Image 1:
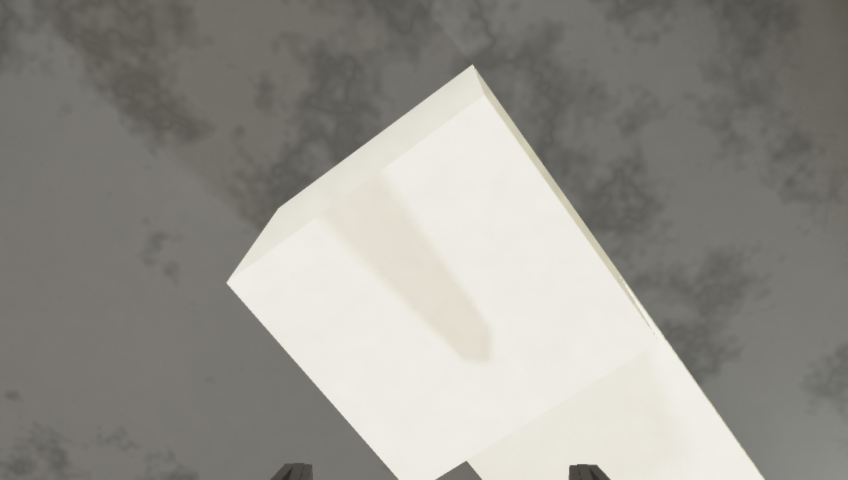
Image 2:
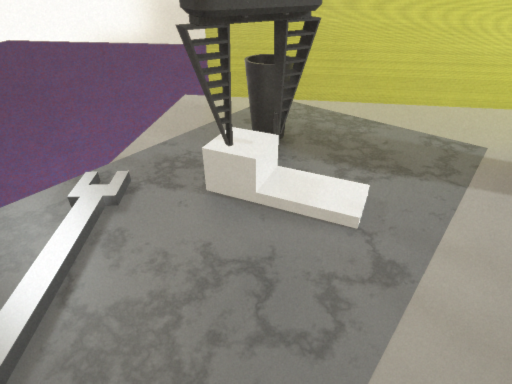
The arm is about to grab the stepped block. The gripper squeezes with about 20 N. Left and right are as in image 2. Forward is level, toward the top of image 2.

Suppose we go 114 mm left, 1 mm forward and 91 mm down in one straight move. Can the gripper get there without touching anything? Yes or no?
No
